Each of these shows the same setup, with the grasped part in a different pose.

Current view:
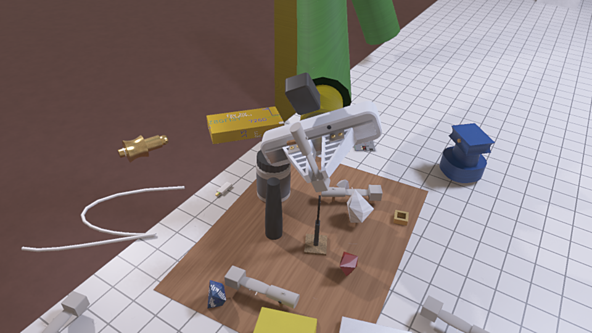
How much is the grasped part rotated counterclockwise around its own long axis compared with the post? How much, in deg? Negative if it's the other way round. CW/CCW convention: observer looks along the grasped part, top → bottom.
-7
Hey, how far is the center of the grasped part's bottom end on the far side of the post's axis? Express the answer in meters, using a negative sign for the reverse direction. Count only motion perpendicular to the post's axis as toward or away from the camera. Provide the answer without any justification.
0.001
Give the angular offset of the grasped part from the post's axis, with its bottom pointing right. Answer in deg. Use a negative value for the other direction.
24
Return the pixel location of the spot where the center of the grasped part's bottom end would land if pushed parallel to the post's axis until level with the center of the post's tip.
[322, 196]

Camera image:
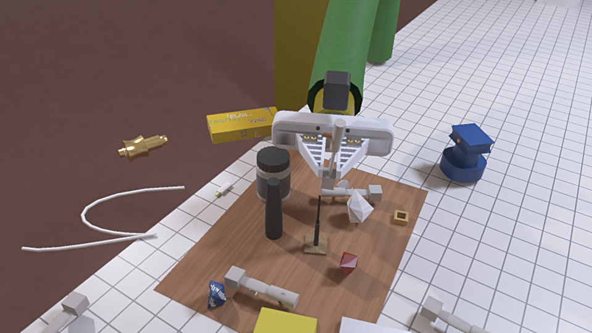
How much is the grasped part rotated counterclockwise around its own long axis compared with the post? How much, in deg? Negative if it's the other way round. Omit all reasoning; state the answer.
-1
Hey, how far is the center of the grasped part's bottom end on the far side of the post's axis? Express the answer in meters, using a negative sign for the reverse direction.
0.007
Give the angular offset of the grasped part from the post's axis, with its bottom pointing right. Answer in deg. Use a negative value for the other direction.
-5
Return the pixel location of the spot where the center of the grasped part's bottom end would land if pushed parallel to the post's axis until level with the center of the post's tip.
[326, 193]

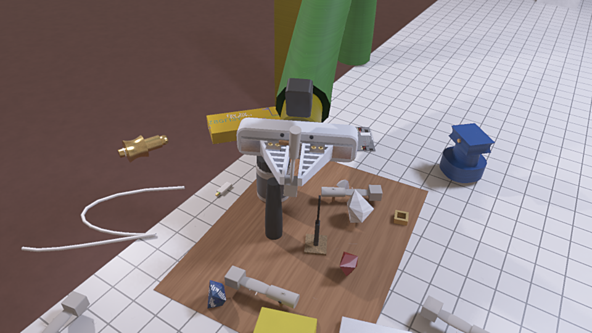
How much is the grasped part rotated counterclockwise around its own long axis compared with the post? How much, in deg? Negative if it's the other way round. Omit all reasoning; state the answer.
0
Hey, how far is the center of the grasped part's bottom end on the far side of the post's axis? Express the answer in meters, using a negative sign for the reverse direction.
0.002
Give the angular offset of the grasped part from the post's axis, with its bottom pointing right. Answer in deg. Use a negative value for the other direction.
-2
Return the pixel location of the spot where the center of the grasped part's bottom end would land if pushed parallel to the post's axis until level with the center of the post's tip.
[290, 193]

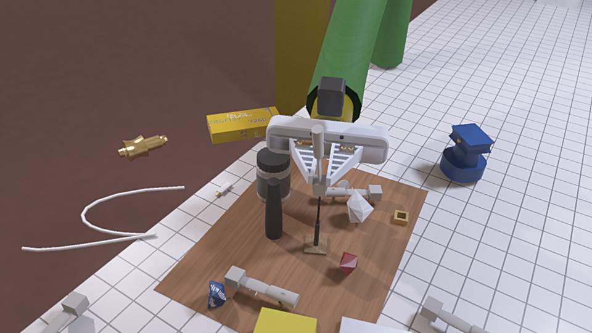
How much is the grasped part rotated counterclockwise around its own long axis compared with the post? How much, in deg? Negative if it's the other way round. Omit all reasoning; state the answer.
-4
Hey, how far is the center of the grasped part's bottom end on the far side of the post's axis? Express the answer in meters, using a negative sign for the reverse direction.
-0.001
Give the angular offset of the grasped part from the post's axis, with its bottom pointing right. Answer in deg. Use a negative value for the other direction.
5
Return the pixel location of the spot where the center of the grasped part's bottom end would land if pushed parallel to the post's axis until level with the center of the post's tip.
[319, 197]

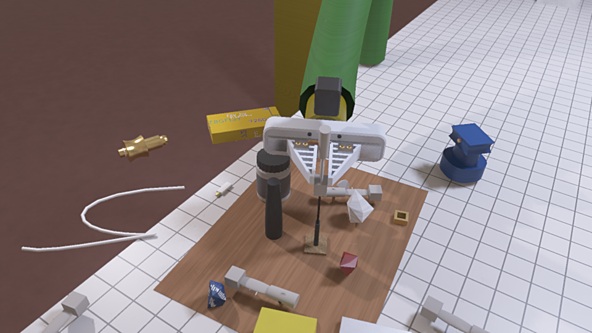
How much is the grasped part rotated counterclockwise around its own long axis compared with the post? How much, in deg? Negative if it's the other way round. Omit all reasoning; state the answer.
0
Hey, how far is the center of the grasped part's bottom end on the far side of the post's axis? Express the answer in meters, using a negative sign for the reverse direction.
0.000
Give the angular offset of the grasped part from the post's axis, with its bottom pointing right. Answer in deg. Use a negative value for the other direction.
0
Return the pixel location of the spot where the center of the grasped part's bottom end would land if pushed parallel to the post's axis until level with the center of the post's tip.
[319, 196]

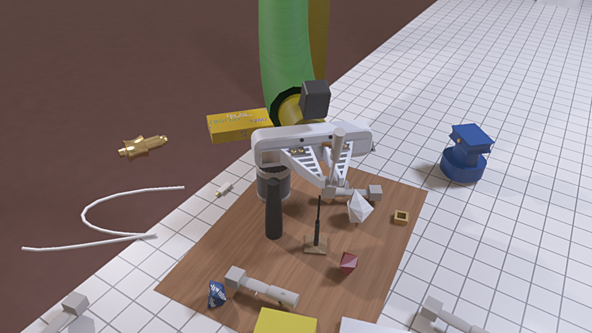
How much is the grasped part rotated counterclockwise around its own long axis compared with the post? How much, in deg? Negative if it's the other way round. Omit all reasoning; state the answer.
1
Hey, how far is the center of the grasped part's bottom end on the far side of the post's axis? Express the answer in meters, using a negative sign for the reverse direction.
0.000
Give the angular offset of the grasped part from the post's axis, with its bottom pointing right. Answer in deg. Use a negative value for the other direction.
-4
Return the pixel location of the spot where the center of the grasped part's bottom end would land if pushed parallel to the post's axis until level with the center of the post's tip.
[327, 197]

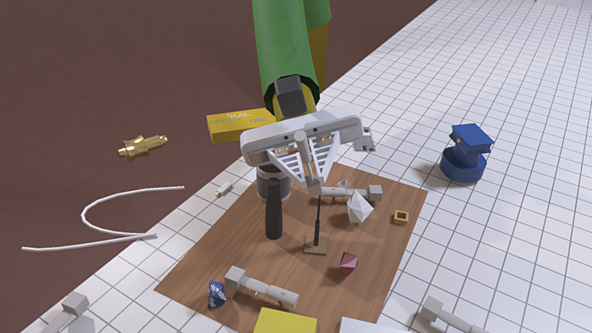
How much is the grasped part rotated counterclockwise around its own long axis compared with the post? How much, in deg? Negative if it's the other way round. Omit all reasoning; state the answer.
13
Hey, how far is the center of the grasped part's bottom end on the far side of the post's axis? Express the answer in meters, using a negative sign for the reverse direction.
0.001
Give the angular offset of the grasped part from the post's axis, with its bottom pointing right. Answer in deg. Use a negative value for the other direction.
13
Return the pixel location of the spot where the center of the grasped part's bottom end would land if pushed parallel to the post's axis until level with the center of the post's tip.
[314, 195]

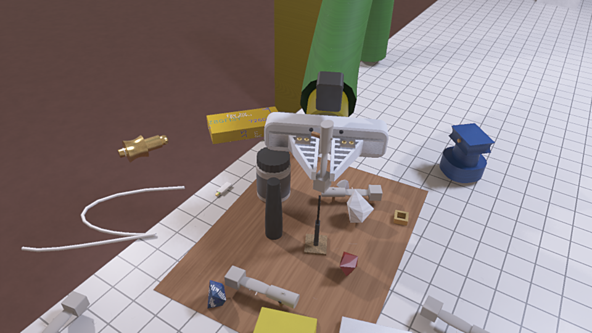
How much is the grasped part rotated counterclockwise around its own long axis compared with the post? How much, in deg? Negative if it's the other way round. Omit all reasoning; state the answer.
-25
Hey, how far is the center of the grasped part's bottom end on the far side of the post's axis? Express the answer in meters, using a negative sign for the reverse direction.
0.000
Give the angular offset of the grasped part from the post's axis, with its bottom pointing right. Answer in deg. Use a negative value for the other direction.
0
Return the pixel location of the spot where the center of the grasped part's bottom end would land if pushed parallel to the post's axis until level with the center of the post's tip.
[321, 197]
